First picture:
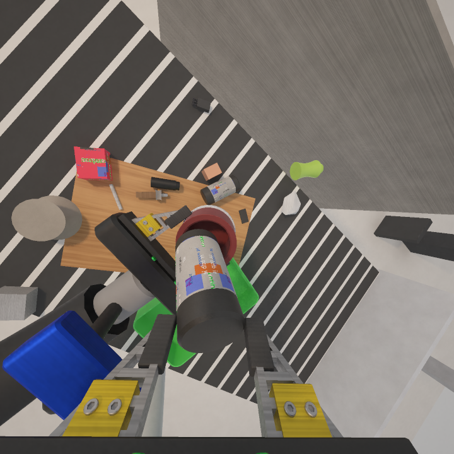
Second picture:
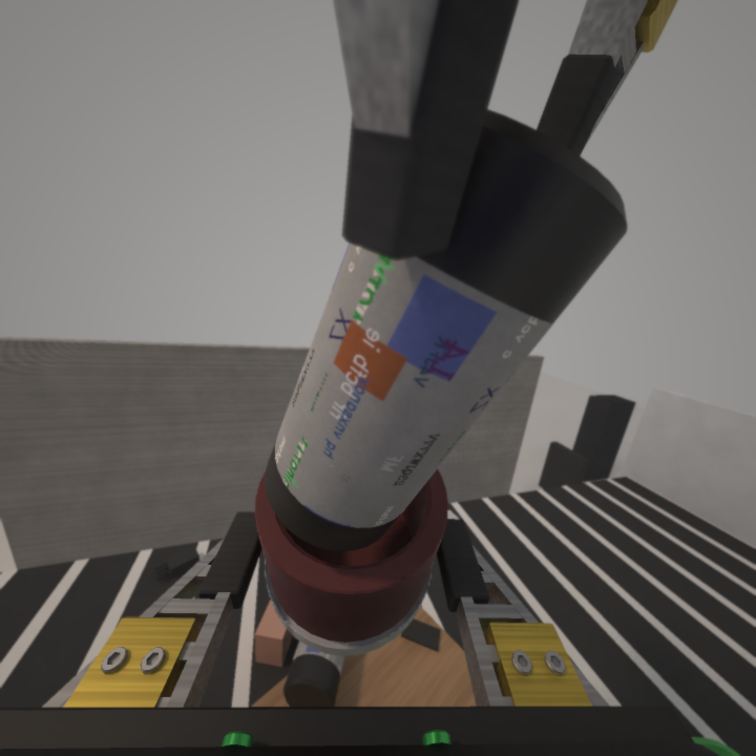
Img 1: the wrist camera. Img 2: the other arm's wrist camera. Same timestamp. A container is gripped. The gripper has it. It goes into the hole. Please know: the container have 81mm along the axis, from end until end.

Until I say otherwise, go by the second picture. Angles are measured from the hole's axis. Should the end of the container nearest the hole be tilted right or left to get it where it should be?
right
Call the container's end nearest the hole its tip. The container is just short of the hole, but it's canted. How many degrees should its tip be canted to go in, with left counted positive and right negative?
-20°
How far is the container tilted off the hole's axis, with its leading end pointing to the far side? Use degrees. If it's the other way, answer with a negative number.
-1
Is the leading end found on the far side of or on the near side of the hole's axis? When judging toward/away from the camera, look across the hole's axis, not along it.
near side
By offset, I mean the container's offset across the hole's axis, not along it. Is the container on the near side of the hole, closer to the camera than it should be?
Yes
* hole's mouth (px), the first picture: (206, 244)
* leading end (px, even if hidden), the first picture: (196, 245)
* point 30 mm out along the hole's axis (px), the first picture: (203, 258)
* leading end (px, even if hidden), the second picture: (333, 484)
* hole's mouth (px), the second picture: (354, 485)
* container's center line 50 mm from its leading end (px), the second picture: (417, 336)
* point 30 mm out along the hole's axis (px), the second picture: (359, 411)
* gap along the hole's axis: 7 mm
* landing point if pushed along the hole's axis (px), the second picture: (333, 499)
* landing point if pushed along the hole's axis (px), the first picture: (197, 242)
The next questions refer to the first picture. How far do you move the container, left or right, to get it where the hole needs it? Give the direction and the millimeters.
8 mm right
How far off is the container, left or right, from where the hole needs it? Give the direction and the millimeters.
8 mm left
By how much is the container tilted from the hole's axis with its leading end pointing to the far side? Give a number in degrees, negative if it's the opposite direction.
-11
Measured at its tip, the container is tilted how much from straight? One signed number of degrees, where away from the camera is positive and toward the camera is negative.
-11°
